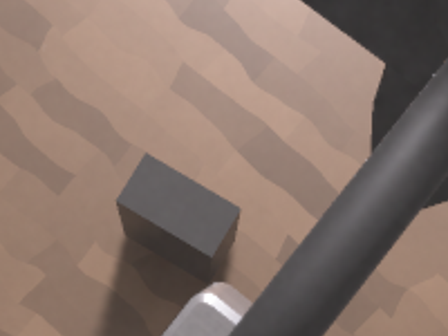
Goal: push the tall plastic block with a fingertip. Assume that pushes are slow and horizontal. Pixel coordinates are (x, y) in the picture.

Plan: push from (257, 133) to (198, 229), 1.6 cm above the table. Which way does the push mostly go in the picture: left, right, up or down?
down

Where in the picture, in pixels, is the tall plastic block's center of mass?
(179, 222)

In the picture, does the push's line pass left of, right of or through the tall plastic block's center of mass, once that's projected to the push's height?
Right of it

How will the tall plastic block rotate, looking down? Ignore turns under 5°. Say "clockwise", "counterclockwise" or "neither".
clockwise
